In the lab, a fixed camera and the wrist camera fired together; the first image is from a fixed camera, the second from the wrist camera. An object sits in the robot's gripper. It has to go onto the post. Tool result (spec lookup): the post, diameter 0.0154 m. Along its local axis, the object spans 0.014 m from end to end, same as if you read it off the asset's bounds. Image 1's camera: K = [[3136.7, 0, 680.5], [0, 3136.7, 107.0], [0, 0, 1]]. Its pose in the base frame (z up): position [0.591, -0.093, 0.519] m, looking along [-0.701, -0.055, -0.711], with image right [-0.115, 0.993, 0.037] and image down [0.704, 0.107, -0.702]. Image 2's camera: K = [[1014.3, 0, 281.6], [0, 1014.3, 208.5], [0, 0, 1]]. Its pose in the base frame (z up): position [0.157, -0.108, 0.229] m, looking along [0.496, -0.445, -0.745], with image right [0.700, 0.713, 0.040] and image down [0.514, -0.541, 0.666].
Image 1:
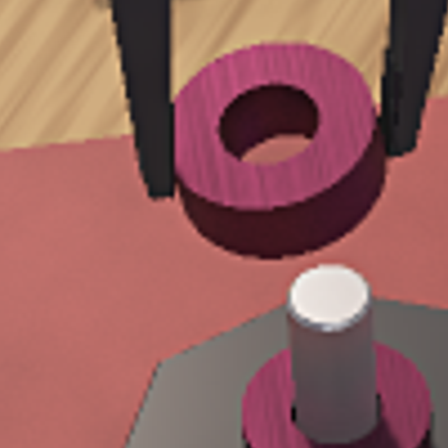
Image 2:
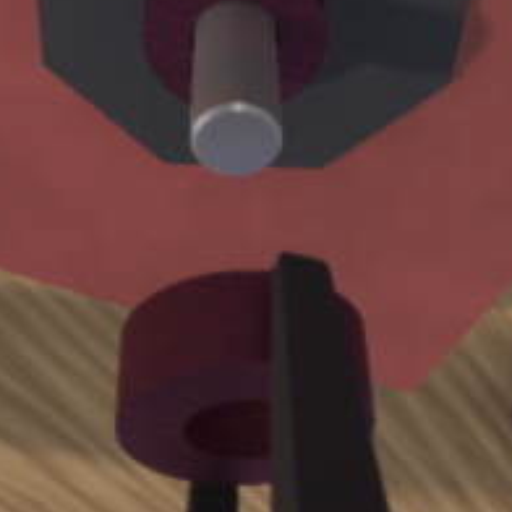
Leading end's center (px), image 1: (283, 175)
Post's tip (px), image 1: (329, 294)
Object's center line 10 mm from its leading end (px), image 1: (273, 139)
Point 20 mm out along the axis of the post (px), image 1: (324, 218)
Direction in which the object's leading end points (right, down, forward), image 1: [0.07, 0.62, 0.78]
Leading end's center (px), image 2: (243, 340)
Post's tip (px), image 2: (236, 144)
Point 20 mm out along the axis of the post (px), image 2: (237, 225)
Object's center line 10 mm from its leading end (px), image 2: (245, 402)
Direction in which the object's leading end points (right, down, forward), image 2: [-0.05, -0.77, 0.64]
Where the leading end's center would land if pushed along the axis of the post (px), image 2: (241, 179)
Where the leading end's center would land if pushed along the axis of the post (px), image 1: (294, 316)
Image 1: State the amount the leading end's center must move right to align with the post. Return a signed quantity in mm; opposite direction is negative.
6.3
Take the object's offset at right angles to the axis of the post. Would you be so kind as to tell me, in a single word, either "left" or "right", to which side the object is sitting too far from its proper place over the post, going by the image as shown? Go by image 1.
left
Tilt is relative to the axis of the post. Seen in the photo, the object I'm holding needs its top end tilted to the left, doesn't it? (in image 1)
No
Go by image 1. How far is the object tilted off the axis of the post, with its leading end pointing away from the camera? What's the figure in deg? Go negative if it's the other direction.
5.0
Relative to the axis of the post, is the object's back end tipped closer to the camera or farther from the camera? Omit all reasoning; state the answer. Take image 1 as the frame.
Closer
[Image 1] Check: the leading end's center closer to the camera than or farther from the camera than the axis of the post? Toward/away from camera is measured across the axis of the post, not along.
Closer
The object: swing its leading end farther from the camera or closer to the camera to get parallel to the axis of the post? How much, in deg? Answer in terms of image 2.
Farther, 8.6 deg
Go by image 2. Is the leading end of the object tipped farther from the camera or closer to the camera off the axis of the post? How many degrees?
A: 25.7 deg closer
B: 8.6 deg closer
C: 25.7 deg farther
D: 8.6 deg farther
B
